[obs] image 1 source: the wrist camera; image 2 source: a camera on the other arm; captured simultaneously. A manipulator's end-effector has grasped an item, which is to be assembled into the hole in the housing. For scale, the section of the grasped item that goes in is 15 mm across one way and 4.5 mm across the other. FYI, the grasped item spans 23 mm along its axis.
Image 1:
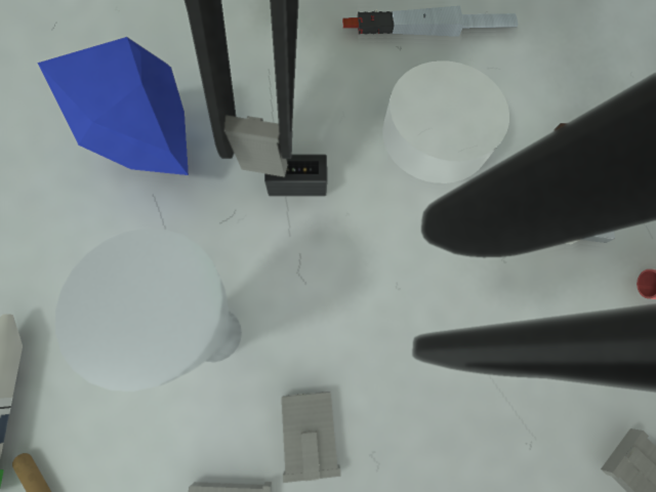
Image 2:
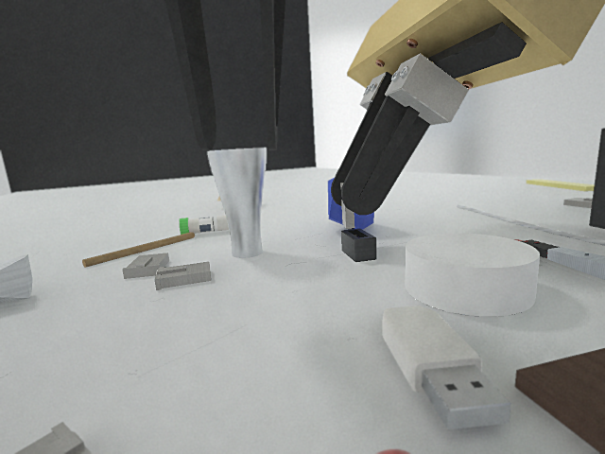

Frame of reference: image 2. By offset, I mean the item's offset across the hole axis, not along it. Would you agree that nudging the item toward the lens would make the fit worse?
No
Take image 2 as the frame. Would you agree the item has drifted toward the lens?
No
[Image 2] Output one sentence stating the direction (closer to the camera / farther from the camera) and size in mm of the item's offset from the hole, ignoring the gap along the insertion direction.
The item is 9.5 mm farther from the camera.
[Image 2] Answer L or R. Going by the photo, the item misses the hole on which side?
L
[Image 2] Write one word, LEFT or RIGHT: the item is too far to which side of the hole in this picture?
LEFT
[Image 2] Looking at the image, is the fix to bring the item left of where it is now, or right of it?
The fix is to bring it right.
